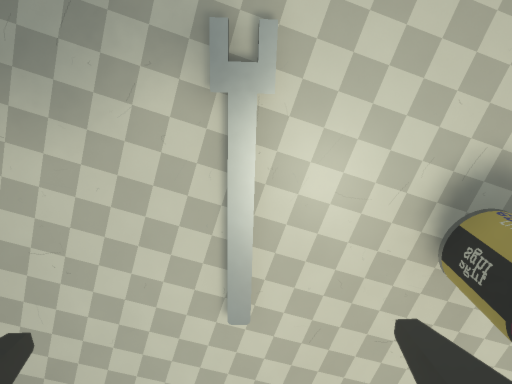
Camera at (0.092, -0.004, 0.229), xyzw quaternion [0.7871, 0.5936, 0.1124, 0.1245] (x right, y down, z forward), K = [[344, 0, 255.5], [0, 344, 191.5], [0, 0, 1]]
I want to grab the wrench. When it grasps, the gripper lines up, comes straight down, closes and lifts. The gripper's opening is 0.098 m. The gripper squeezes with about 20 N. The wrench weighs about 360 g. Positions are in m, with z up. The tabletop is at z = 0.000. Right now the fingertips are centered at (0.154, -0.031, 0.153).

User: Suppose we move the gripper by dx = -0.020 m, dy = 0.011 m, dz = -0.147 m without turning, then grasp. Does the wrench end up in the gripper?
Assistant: Yes.

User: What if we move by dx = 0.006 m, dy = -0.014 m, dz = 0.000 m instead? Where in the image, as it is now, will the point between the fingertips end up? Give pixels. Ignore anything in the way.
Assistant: (174, 361)

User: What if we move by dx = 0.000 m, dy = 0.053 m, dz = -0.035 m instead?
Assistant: (366, 227)

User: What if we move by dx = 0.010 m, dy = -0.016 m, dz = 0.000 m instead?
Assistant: (173, 373)

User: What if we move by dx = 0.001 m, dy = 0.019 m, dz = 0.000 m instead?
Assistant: (283, 318)

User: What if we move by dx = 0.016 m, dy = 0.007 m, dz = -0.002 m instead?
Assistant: (256, 362)
